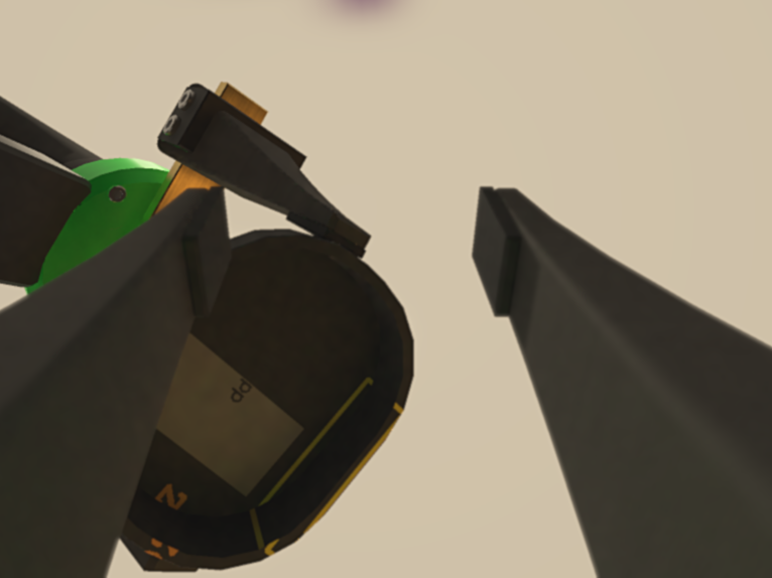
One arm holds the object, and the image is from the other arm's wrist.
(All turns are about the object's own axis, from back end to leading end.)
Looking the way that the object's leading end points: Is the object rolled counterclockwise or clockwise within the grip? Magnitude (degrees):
Counterclockwise, 15°
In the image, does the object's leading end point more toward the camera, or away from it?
Toward
